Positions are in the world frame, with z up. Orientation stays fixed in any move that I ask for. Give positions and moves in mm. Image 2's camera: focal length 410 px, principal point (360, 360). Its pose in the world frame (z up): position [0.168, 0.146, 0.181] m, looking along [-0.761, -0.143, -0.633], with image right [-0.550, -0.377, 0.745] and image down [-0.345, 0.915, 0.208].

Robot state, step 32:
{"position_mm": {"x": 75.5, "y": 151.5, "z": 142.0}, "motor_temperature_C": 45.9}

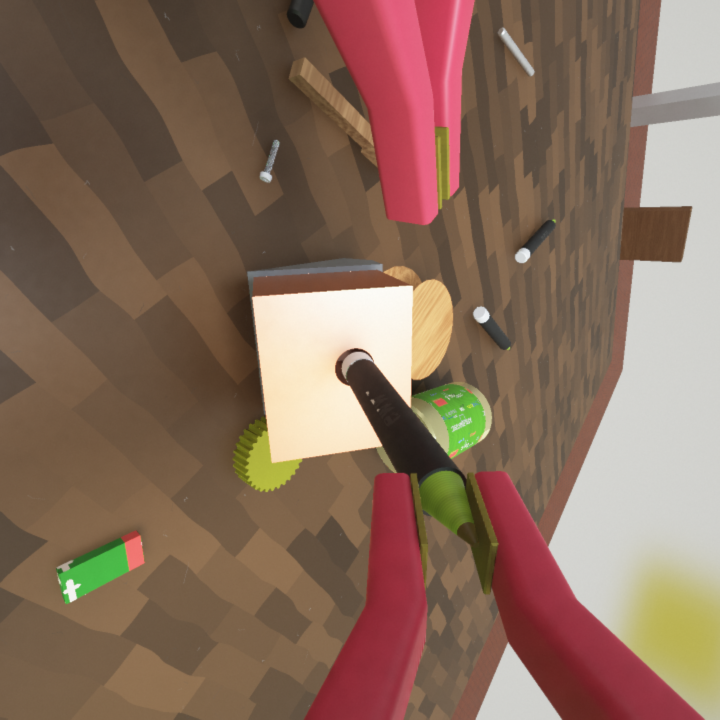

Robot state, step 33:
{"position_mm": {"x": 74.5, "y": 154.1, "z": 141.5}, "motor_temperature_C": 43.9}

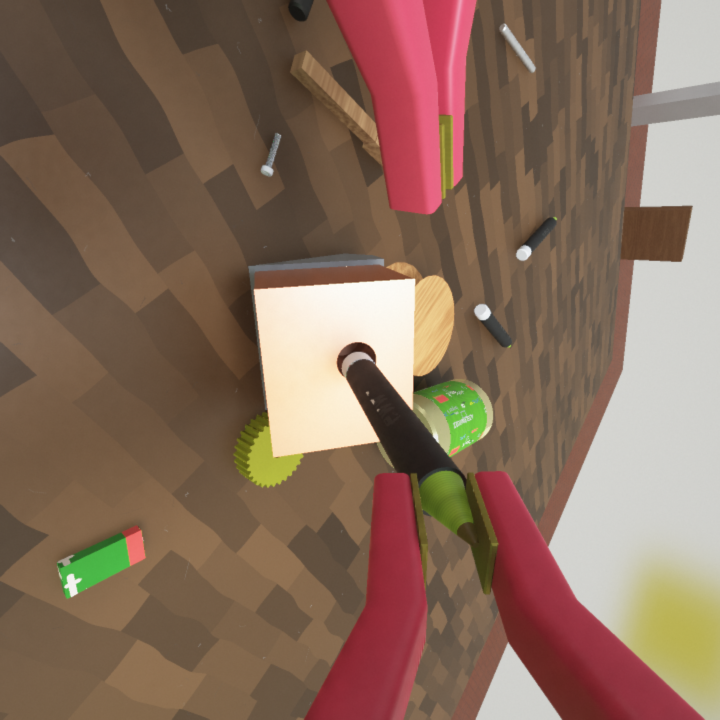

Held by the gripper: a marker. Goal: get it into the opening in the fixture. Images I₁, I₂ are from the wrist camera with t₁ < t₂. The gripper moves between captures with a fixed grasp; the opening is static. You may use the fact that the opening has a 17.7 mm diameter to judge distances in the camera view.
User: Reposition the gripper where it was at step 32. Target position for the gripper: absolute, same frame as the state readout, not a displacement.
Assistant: {"x": 75.5, "y": 151.5, "z": 142.0}
